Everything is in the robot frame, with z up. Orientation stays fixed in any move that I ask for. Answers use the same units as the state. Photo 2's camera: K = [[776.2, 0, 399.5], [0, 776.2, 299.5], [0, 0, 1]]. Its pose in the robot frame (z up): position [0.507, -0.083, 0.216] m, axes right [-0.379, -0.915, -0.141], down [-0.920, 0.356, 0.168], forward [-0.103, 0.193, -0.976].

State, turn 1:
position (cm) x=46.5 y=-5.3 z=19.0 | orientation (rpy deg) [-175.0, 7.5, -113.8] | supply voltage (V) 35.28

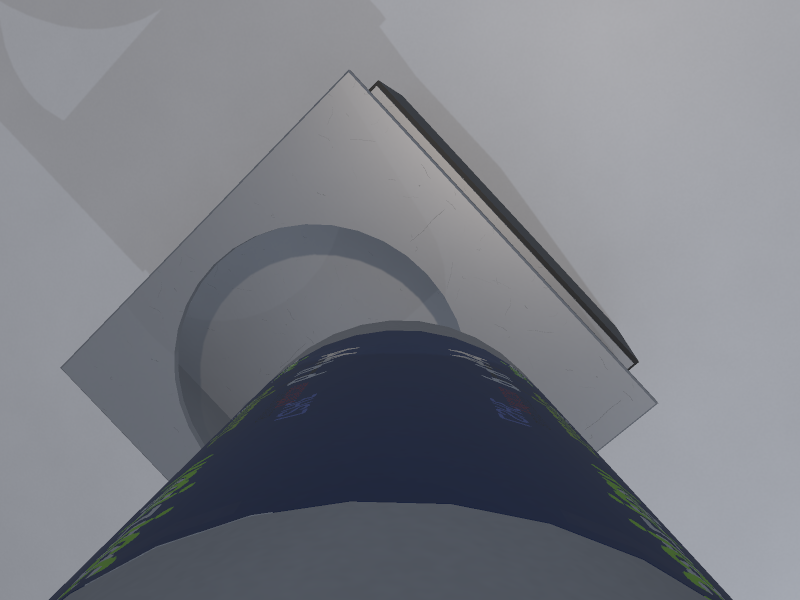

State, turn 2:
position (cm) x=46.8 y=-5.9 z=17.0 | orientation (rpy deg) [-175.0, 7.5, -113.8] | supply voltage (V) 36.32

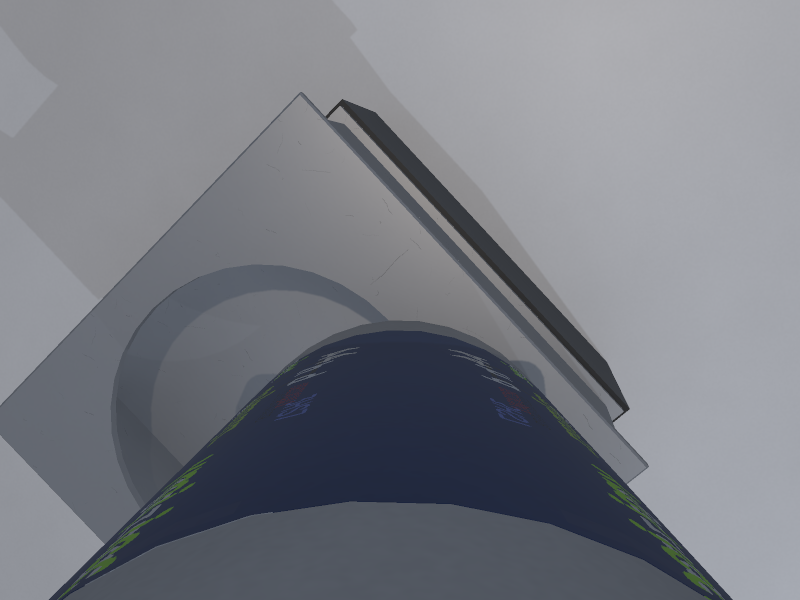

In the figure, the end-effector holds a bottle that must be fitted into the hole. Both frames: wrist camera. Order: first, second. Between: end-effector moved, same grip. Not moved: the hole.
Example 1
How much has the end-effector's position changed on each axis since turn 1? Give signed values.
x=0.3 y=-0.6 z=-2.0

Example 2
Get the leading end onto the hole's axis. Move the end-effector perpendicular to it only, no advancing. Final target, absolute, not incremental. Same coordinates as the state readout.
x=48.4 y=-3.7 z=17.0

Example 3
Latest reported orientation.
[-175.0, 7.5, -113.8]

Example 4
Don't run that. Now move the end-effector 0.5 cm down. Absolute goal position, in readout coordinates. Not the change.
x=46.8 y=-5.9 z=16.5
